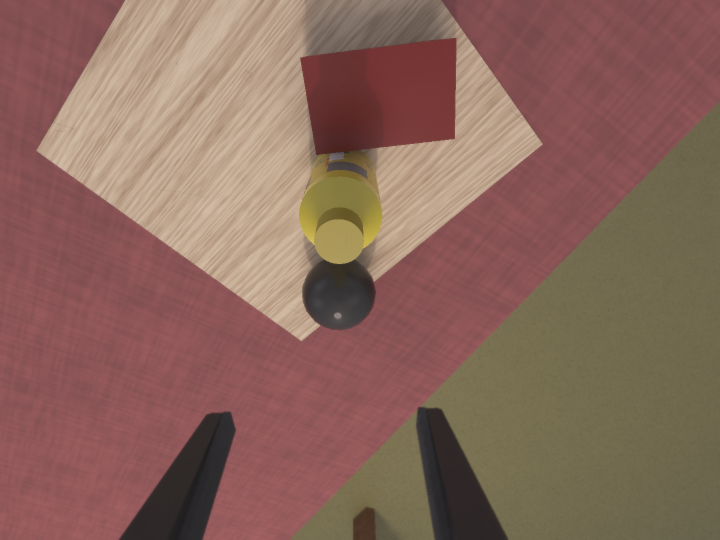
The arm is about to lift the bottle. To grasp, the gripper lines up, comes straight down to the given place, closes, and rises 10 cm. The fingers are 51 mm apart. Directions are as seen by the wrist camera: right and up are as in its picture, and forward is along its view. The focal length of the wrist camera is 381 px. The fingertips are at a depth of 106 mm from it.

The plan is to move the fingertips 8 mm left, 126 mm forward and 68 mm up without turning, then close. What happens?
It's held firmly, and lifts cleanly.
